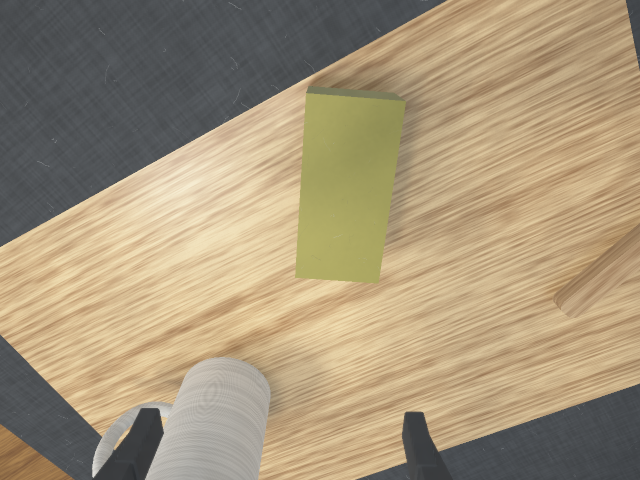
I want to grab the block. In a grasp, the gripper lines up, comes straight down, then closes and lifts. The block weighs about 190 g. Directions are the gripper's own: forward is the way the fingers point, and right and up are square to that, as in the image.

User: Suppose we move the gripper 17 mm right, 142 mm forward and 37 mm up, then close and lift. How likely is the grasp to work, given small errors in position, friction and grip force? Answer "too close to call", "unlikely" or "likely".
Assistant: too close to call
